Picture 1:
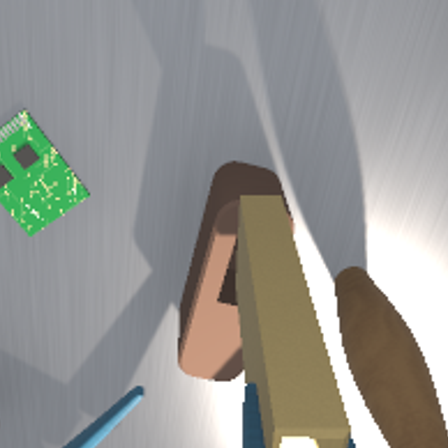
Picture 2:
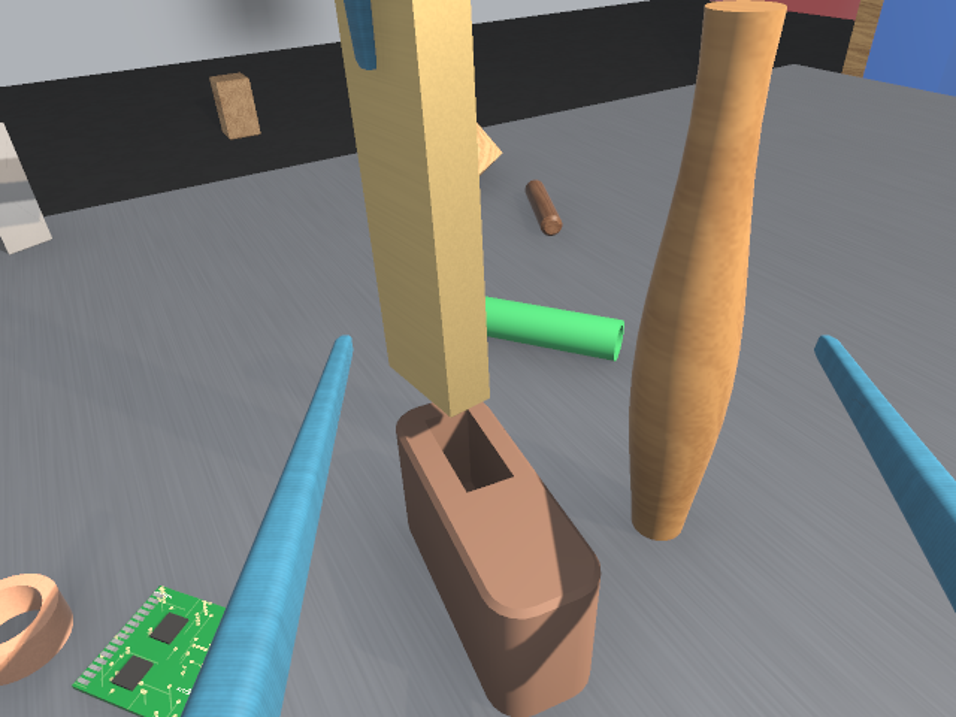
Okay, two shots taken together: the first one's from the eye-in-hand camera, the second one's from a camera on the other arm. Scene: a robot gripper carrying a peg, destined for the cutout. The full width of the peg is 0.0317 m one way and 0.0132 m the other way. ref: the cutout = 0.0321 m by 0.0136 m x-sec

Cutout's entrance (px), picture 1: [245, 268]
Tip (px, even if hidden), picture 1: [256, 240]
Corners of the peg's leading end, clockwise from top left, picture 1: [243, 197], [276, 197], [269, 280], [238, 279]
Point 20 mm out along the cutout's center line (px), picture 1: [249, 295]
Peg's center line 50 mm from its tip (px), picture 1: [270, 316]
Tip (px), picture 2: [438, 384]
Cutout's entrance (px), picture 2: [467, 447]
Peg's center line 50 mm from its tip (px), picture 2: [421, 220]
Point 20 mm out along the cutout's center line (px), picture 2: [463, 389]
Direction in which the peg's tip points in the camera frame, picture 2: [0.05, 0.82, 0.57]
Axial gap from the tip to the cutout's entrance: 11.3 mm
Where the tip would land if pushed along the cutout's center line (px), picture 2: [440, 415]
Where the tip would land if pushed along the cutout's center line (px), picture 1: [254, 227]

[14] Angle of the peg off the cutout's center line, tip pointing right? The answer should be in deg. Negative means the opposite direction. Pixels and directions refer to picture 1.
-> 0

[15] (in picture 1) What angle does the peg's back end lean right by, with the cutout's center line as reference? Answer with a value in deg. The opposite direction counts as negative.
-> 0

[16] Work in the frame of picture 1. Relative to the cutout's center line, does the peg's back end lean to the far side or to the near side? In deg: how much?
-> Near side, 1°

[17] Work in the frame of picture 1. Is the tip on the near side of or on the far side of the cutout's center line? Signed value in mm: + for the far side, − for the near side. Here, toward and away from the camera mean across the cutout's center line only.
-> -15.3

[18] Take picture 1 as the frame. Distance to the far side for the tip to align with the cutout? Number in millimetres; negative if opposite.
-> 15.3

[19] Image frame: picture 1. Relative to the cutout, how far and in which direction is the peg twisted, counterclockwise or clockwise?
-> It's twisted 13° counterclockwise.

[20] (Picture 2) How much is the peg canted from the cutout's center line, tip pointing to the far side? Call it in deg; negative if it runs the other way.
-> 0

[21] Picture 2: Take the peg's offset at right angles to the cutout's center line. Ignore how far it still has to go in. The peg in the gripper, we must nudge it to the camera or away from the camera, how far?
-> To the camera, 14.8 mm.

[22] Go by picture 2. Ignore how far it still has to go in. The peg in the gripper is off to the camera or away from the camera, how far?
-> Away from the camera, 14.8 mm.
